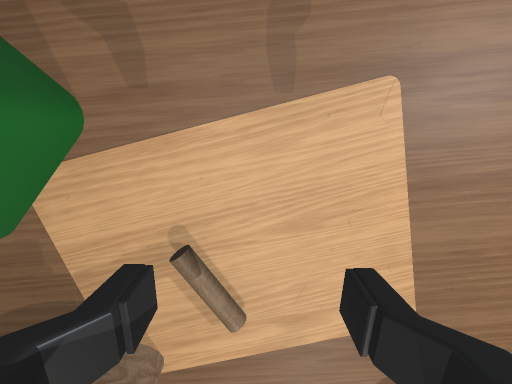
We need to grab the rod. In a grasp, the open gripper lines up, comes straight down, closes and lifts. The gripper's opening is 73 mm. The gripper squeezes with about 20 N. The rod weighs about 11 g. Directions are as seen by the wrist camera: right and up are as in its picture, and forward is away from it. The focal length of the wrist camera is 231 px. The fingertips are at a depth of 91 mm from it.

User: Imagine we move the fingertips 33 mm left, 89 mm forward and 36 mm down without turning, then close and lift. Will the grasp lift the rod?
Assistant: Yes.

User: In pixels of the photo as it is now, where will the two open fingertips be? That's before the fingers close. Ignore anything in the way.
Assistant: (163, 286) and (257, 288)

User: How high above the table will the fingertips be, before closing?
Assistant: 8 mm

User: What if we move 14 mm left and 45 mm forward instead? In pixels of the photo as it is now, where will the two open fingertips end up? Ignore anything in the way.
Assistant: (164, 255) and (289, 257)

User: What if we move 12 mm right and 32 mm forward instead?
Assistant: (204, 262) and (341, 264)
